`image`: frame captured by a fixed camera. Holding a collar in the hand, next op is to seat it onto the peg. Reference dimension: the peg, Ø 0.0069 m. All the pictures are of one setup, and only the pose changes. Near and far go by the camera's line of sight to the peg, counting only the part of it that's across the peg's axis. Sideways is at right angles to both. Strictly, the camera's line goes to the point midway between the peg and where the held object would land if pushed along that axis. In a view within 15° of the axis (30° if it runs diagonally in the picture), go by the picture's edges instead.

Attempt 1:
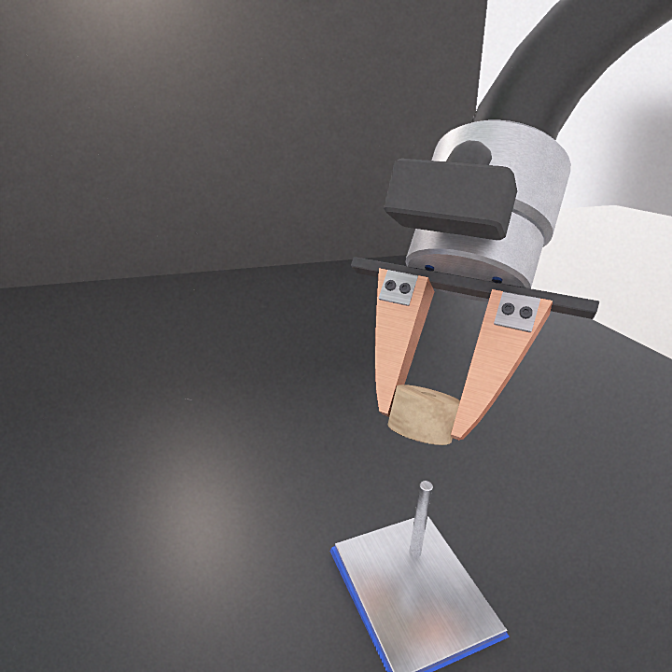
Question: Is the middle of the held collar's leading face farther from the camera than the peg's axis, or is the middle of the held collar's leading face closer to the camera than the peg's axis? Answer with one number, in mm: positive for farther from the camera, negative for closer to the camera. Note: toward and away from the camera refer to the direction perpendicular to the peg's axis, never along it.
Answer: +5.4
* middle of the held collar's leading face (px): (419, 432)
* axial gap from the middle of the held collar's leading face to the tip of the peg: 29.0 mm

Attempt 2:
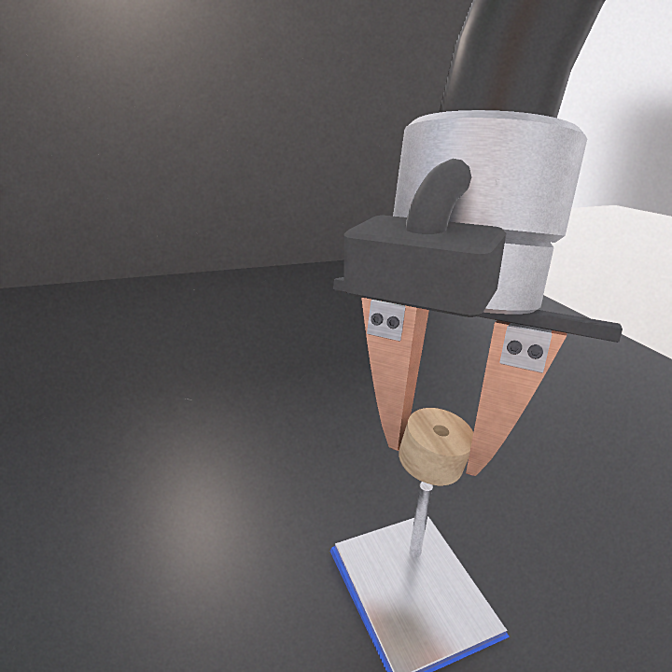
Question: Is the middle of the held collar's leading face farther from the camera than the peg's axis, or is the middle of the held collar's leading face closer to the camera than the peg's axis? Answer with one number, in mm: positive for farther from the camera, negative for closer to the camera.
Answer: -0.3
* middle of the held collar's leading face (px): (430, 459)
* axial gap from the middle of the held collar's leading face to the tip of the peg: 18.0 mm

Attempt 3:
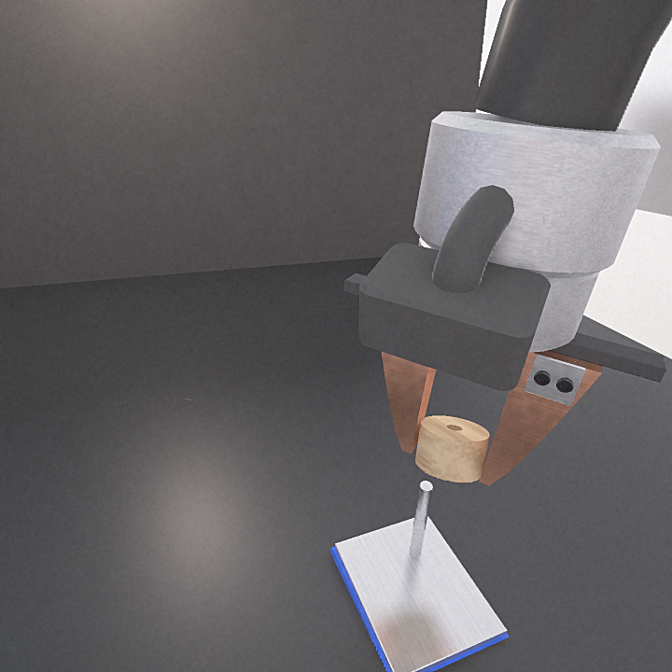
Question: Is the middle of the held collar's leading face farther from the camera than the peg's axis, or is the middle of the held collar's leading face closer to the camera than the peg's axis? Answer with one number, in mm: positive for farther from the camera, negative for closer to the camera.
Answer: -2.9
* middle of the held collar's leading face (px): (448, 466)
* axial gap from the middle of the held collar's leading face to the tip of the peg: 18.8 mm

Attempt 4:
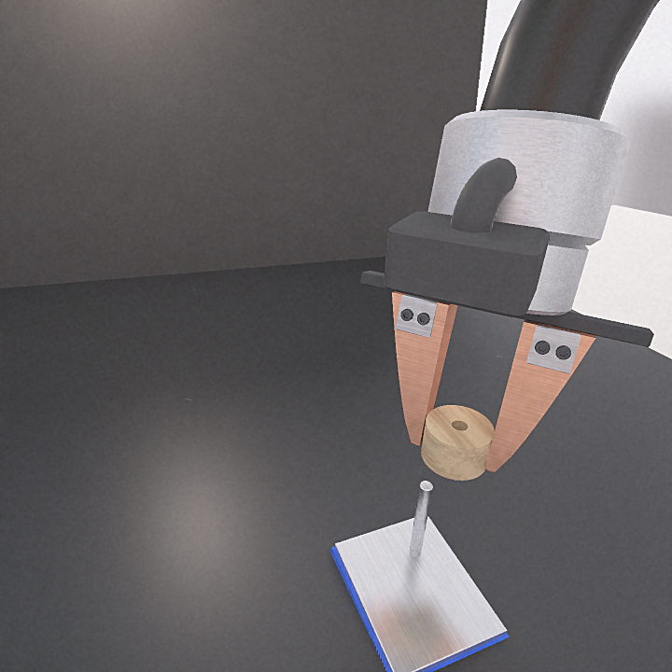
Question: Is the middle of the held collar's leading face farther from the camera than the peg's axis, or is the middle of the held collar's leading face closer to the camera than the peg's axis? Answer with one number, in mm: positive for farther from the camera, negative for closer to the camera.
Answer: +5.6
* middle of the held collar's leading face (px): (453, 456)
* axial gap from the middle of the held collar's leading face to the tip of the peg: 18.2 mm

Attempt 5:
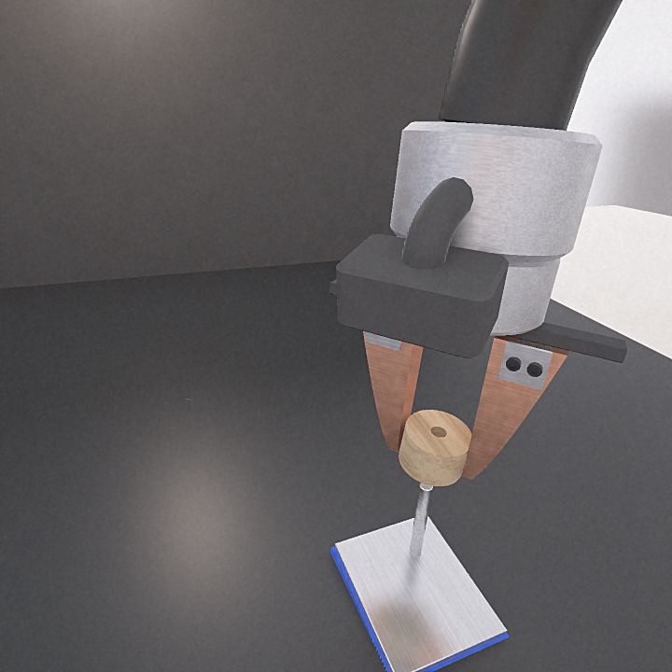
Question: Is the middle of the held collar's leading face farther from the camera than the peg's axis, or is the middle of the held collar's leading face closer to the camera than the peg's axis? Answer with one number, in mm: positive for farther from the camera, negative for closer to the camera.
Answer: +1.2
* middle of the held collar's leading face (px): (430, 461)
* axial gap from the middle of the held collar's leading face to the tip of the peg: 15.6 mm

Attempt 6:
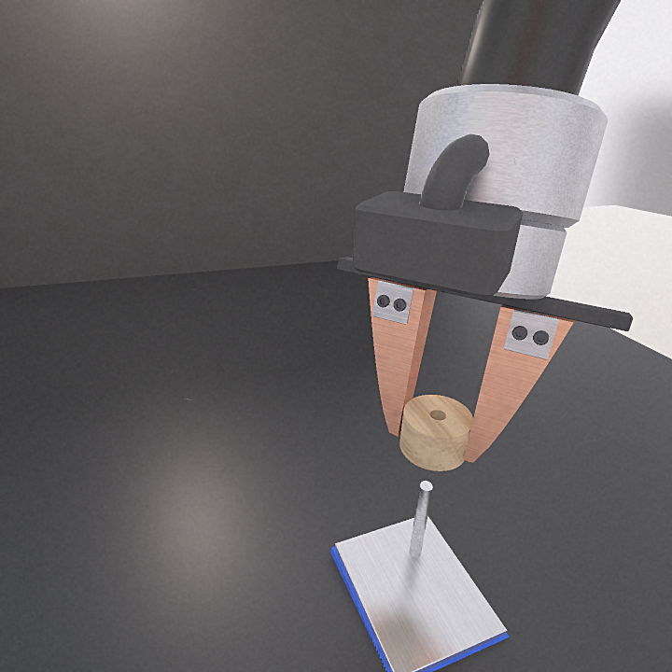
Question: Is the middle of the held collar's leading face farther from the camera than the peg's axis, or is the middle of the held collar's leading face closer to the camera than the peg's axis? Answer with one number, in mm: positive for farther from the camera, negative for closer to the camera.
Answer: 0.0
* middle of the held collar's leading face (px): (432, 447)
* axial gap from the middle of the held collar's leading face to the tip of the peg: 26.0 mm

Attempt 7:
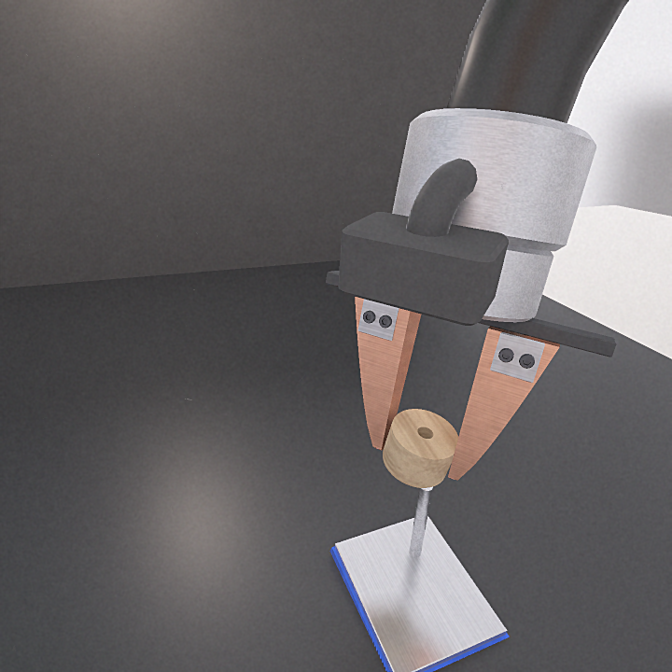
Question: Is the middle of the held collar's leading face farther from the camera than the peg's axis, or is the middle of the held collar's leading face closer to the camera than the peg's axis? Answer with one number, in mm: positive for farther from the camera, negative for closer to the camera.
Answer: -4.4
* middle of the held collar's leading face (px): (414, 461)
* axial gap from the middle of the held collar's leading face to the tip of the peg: 18.7 mm

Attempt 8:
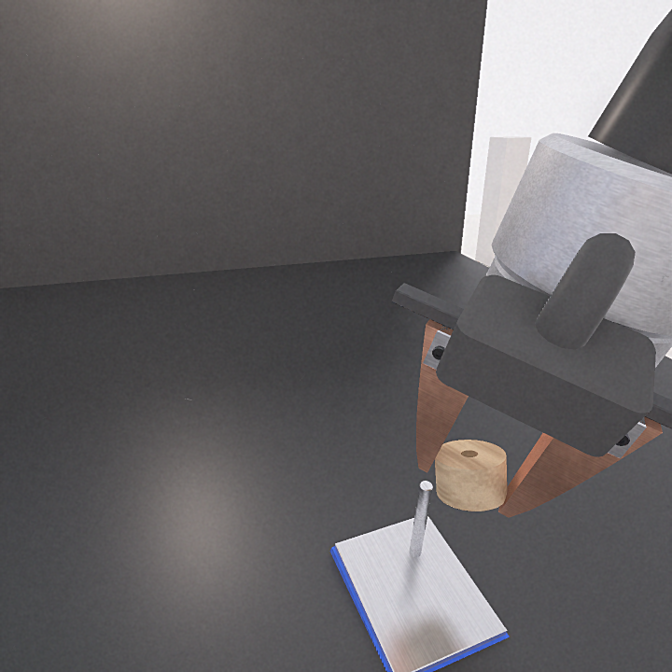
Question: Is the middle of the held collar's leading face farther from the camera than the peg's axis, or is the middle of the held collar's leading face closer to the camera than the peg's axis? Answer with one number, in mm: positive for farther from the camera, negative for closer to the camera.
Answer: -8.7
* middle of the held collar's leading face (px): (471, 493)
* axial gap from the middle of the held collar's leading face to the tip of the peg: 11.9 mm
